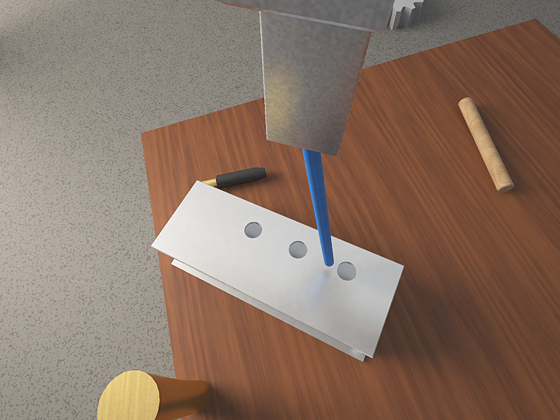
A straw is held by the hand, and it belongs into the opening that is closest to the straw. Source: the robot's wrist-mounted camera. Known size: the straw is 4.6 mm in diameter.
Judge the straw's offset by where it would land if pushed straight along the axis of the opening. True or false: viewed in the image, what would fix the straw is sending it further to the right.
True
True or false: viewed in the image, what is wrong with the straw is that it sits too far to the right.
False
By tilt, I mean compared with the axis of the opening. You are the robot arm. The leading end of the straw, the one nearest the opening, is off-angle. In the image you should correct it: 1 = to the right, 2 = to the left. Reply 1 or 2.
2
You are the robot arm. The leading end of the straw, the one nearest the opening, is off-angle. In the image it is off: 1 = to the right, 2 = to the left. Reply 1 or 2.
1
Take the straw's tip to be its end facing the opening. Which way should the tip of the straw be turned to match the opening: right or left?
Left
